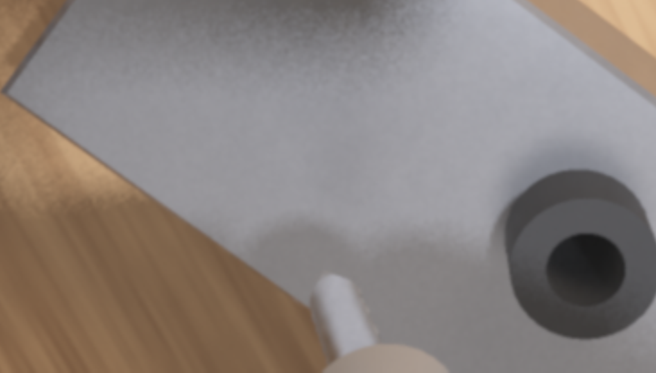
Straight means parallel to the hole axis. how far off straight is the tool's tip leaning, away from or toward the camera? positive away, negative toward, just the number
+4°
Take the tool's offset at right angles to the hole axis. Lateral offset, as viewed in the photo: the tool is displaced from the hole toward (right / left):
Left
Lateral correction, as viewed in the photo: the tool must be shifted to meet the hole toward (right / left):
Right
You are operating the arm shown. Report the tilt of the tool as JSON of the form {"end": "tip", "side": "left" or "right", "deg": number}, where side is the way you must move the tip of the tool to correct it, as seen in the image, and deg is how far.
{"end": "tip", "side": "right", "deg": 11}
